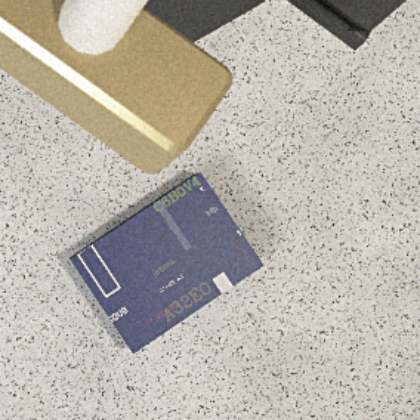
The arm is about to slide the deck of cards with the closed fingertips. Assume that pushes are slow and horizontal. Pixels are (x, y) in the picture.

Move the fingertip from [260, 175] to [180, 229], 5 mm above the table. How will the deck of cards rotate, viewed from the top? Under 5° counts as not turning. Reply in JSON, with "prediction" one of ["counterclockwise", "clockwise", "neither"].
{"prediction": "counterclockwise"}

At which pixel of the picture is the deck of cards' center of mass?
[164, 261]

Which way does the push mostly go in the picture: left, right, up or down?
left
